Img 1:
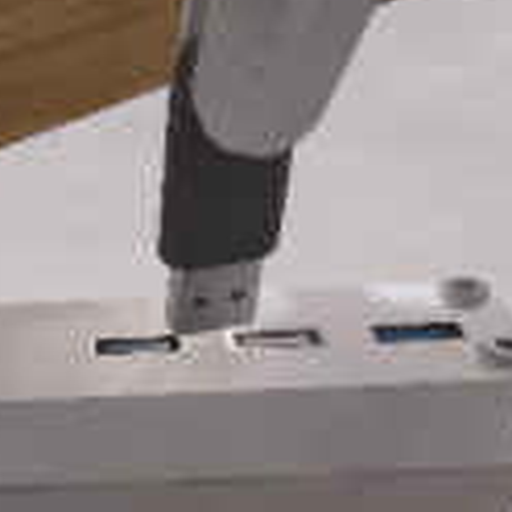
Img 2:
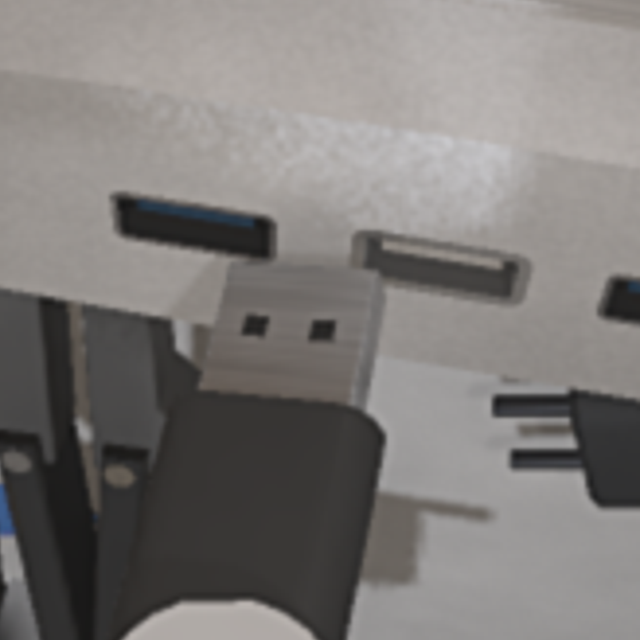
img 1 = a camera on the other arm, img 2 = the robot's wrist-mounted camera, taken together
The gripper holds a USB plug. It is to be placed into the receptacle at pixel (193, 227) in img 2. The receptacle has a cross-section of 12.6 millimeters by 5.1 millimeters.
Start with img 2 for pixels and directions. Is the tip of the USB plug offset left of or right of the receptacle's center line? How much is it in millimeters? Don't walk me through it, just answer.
right, 9.9 mm
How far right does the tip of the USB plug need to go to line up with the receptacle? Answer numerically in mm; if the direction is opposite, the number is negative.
-9.9
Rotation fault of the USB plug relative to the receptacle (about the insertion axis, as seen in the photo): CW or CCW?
CCW
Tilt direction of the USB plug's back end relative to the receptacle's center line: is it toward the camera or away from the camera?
away
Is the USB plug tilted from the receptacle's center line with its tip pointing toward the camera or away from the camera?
toward
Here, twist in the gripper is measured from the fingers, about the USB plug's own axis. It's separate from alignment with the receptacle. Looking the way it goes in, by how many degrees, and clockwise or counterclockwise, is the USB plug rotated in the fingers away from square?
It's rotated 12° counterclockwise away from square.
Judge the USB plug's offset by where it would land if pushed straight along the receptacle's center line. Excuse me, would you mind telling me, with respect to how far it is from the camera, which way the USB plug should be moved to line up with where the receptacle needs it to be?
Farther from the camera
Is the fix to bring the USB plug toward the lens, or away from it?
Away from the lens, 1.6 mm.
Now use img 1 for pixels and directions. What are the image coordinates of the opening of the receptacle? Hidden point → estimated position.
(137, 345)
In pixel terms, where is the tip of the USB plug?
(208, 323)
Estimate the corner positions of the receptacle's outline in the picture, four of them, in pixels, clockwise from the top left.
(93, 338), (178, 334), (183, 351), (96, 355)
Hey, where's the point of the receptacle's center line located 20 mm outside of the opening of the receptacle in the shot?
(143, 215)
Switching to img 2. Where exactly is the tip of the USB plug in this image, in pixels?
(309, 278)
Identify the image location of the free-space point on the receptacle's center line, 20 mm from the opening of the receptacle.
(128, 437)
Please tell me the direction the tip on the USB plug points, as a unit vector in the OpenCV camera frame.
[0.24, -0.84, 0.49]
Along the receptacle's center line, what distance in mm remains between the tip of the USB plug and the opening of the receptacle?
3.1 mm
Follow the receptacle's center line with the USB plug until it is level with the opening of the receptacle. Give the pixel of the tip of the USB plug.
(316, 247)
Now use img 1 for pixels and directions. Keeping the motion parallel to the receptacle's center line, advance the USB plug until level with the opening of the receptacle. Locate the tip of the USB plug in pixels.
(207, 341)
